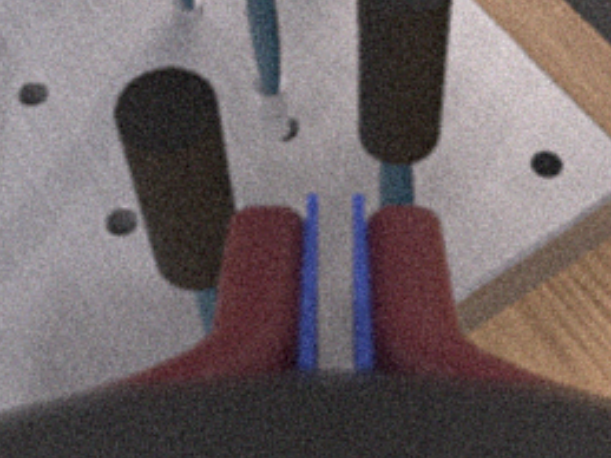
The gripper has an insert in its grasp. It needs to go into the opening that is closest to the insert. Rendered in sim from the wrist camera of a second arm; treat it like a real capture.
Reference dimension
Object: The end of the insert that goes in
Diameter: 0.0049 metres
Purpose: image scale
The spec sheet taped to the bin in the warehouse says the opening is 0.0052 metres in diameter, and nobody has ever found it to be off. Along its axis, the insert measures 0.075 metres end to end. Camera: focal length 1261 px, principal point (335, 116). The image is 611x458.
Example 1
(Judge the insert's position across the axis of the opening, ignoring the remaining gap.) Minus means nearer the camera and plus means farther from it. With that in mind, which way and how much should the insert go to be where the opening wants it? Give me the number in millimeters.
+5 mm

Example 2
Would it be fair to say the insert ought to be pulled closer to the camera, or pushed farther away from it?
pushed

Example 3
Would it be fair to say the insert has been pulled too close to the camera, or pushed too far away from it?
pulled

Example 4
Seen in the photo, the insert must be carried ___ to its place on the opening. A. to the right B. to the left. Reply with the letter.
A

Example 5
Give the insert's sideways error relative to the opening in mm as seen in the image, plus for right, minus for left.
-2 mm

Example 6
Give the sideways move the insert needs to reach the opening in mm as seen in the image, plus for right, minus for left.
+2 mm
